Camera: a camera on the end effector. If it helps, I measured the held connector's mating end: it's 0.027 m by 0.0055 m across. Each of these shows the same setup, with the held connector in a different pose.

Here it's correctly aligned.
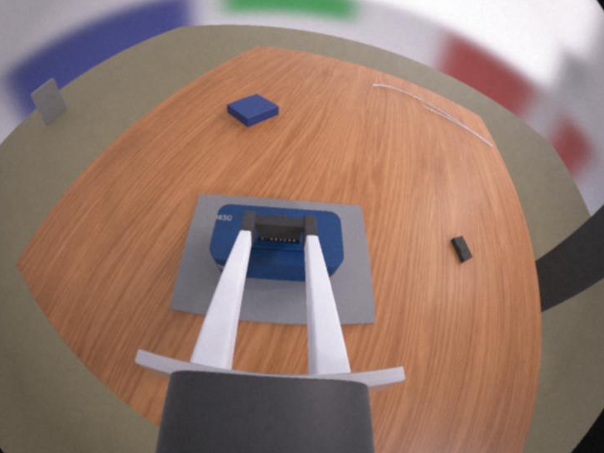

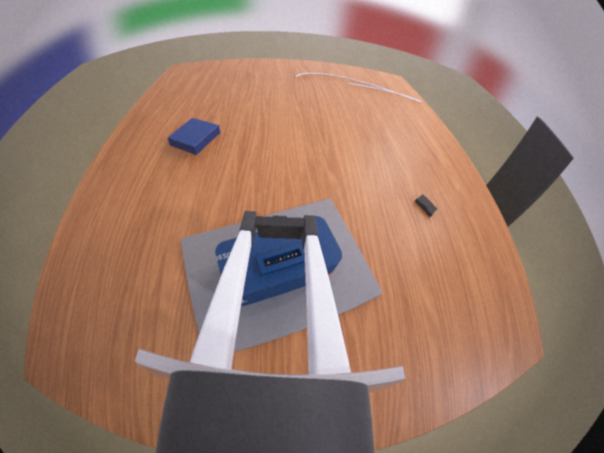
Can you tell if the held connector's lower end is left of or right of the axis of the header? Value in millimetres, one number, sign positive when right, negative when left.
-3

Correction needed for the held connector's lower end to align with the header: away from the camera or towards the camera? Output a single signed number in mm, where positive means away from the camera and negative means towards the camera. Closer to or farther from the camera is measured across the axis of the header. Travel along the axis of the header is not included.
-6

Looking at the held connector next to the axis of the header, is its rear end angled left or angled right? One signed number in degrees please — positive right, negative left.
-4.1
